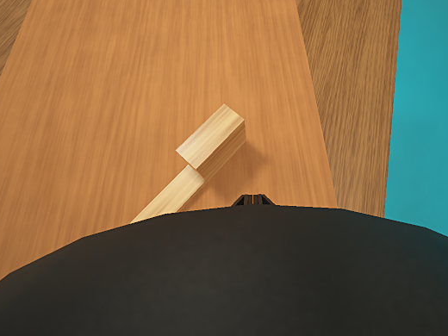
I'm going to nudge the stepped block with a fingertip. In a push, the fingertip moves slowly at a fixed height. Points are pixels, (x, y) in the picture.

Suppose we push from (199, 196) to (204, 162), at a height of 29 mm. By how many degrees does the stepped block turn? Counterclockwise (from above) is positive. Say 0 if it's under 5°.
0
